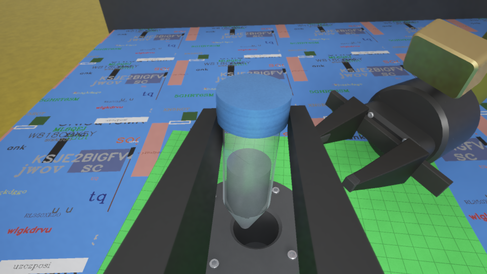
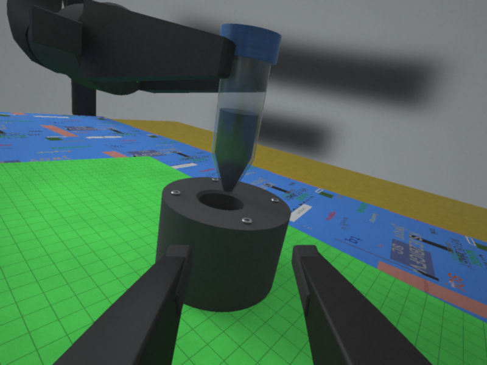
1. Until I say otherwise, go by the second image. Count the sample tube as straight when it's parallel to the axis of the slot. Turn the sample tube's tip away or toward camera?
toward
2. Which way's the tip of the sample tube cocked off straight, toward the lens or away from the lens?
Away
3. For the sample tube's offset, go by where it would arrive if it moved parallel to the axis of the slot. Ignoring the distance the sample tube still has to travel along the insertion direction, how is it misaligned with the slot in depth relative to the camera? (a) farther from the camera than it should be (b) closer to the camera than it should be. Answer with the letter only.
a
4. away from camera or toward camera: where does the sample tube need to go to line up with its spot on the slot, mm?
toward camera, 6 mm
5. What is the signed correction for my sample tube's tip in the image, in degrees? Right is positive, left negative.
-2°
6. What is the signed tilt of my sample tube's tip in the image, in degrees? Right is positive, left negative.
2°
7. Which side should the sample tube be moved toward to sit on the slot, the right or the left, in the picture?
left
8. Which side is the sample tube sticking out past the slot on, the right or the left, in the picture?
right
